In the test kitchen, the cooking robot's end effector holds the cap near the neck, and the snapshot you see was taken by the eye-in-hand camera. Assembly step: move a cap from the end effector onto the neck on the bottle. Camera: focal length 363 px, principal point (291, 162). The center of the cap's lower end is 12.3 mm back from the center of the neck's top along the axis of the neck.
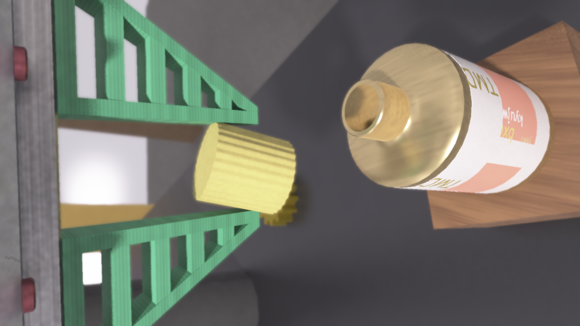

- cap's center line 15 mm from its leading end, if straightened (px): (223, 173)
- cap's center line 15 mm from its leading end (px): (221, 163)
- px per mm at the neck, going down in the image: 4.2
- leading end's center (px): (277, 177)
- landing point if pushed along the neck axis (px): (315, 179)
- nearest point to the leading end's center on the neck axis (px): (321, 98)
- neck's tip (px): (360, 107)
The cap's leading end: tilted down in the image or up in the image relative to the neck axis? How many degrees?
down, 7°
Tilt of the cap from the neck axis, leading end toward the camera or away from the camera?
toward
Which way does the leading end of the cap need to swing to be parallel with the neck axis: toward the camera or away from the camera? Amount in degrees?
away, 9°
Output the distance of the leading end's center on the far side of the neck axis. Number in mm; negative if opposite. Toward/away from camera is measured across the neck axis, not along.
13.5
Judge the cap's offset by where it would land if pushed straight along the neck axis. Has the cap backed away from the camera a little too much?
Yes
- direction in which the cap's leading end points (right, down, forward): [0.88, 0.23, 0.42]
